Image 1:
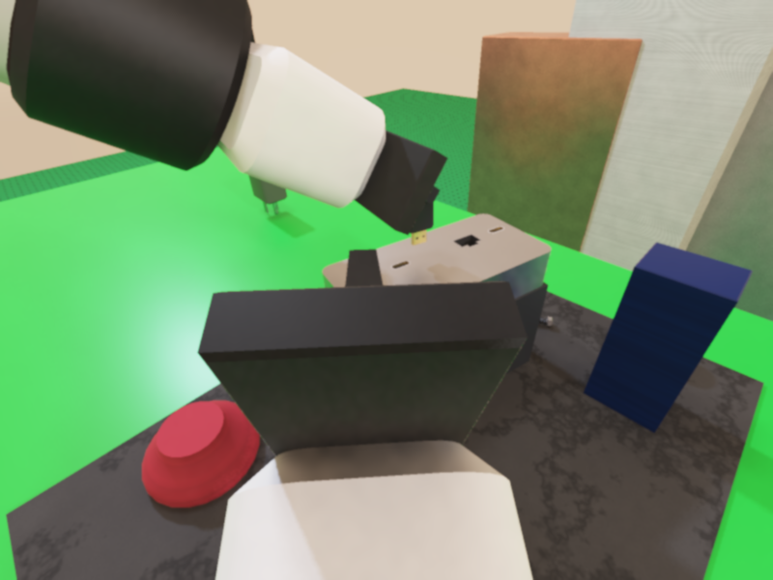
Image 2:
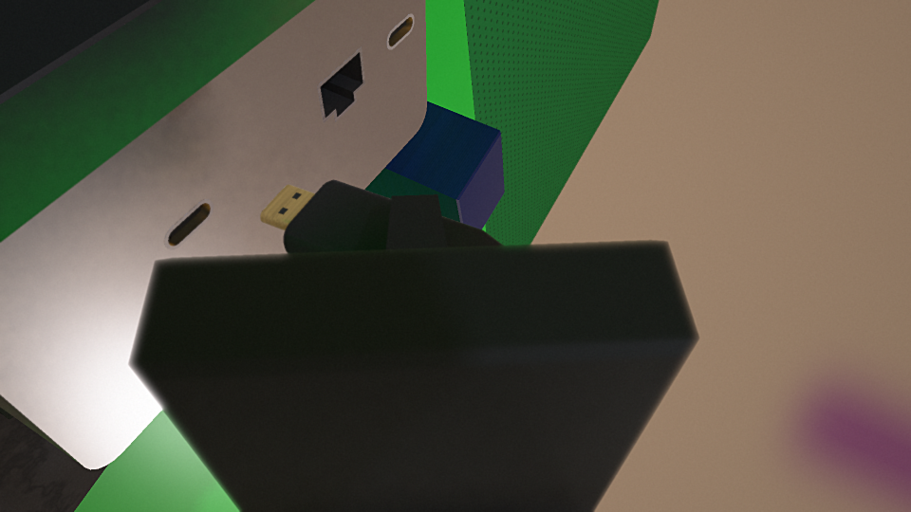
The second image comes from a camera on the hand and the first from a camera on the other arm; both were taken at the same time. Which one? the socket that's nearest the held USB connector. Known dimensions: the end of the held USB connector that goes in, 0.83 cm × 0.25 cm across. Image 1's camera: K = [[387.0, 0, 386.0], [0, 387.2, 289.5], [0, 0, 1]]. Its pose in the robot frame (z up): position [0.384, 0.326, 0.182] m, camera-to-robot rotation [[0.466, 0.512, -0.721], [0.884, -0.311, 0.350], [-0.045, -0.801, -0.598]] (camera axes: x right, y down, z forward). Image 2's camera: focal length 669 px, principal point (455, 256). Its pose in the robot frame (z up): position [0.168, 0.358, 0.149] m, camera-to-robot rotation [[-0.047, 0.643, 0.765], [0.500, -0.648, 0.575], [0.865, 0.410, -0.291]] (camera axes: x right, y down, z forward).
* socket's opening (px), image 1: (400, 264)
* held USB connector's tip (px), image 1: (418, 242)
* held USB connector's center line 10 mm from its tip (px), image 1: (418, 223)
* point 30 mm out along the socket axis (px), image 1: (399, 206)
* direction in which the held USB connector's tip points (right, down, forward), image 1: [0.04, 0.86, 0.51]
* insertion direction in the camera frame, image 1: [0.04, 0.80, 0.60]
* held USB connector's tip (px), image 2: (275, 202)
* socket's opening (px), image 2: (189, 224)
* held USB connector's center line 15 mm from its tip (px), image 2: (352, 231)
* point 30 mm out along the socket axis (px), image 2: (345, 306)
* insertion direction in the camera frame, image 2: [-0.86, -0.41, 0.29]
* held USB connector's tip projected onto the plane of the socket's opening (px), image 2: (234, 182)
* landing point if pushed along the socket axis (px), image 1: (418, 258)
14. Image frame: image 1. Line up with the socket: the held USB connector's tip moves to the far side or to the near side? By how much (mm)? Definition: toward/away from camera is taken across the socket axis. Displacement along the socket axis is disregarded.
near side, 5.7 mm
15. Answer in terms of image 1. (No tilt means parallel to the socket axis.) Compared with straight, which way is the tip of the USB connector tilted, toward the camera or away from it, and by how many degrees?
Toward the camera, 6°
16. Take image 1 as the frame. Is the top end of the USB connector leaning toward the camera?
No
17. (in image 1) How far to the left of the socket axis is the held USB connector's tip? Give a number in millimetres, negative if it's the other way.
-8.8
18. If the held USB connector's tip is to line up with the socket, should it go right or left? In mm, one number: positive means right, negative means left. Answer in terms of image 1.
-8.8
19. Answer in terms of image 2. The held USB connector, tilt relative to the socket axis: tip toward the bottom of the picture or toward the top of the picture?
down
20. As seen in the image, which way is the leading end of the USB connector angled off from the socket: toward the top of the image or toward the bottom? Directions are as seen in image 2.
bottom
